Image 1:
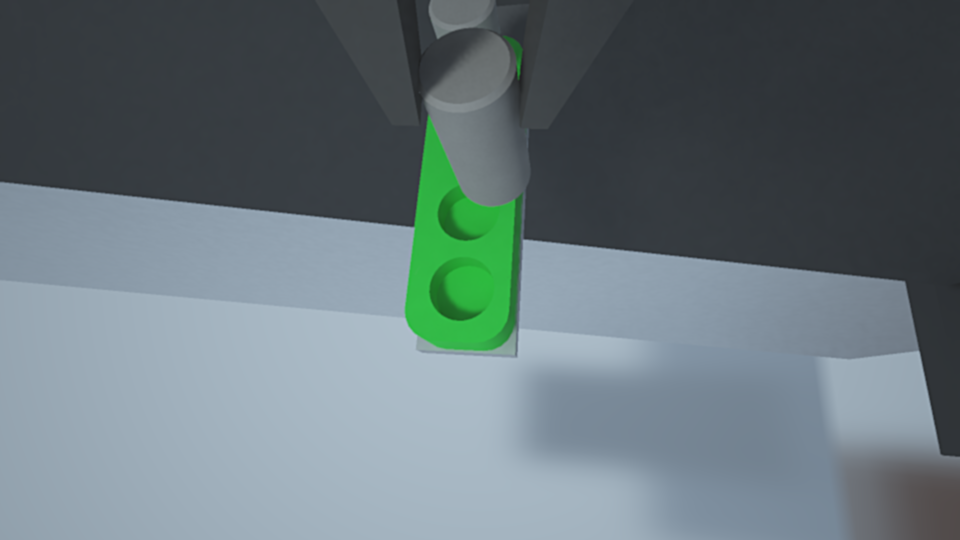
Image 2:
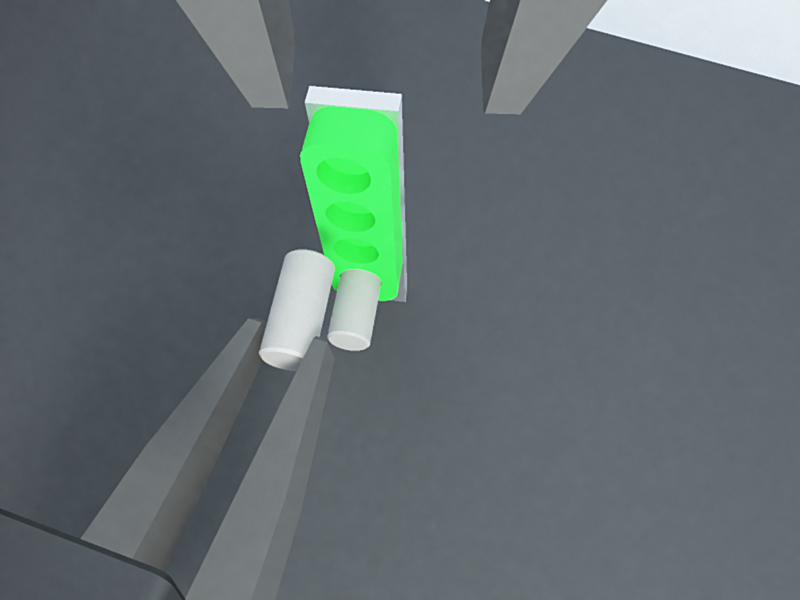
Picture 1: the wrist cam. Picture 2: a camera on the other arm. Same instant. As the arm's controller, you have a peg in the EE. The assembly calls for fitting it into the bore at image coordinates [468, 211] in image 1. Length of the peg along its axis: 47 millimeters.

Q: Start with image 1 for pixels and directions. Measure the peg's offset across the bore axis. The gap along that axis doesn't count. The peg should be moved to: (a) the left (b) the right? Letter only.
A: a
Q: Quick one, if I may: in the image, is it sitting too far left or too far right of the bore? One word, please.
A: right
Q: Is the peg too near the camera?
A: Yes
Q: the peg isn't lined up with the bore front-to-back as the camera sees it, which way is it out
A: forward, toward the camera
